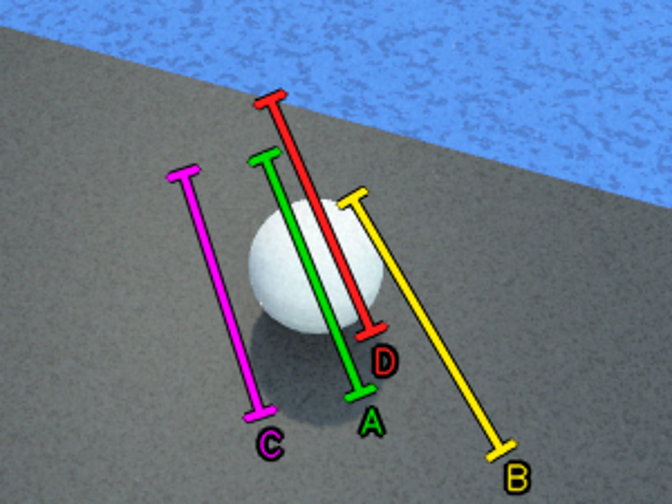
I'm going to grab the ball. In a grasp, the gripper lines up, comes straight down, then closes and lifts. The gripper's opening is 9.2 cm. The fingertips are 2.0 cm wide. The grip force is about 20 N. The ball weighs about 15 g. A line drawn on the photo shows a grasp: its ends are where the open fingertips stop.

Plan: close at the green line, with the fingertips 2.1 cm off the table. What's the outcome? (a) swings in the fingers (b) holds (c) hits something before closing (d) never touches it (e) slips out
b
